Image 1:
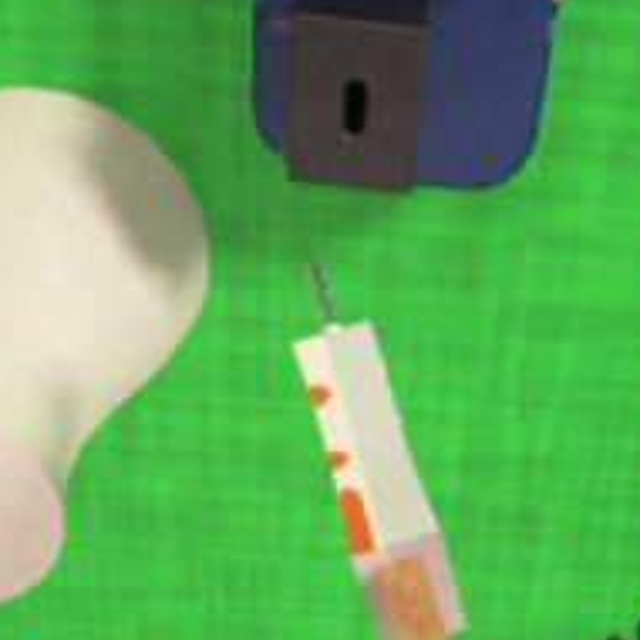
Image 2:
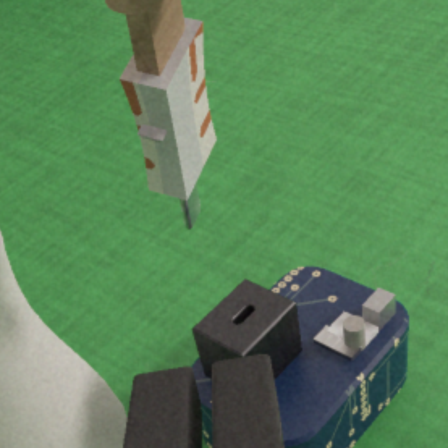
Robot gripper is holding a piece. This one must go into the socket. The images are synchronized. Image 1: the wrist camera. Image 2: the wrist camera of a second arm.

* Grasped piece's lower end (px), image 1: (316, 279)
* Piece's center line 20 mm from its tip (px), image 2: (178, 141)
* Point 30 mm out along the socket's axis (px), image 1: (342, 235)
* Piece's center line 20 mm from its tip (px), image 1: (362, 430)
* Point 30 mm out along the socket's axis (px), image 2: (220, 197)
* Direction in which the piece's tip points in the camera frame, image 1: [-0.26, -0.77, 0.58]
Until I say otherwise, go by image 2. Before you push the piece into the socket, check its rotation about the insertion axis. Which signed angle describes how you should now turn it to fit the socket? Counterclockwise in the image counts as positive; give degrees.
-18°
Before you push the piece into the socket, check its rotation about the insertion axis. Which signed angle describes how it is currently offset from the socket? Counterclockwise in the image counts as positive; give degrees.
+18°
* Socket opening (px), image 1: (354, 109)
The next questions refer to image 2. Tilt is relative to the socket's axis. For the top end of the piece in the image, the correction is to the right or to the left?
left
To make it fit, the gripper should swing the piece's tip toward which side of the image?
Right
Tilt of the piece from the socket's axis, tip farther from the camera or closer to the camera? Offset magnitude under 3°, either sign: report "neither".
Farther
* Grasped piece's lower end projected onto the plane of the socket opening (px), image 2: (219, 326)
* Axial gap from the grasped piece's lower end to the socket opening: 28.3 mm
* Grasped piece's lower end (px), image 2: (193, 218)
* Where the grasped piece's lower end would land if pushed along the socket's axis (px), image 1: (331, 156)
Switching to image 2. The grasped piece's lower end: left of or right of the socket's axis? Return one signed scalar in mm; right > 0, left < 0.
-5.4
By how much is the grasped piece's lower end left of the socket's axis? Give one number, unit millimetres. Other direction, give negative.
5.4
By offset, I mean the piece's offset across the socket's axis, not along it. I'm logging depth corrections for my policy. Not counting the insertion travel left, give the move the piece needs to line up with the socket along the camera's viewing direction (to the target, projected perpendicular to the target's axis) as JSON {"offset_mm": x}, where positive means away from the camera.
{"offset_mm": 1.9}
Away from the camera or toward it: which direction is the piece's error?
Toward the camera.
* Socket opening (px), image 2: (243, 314)
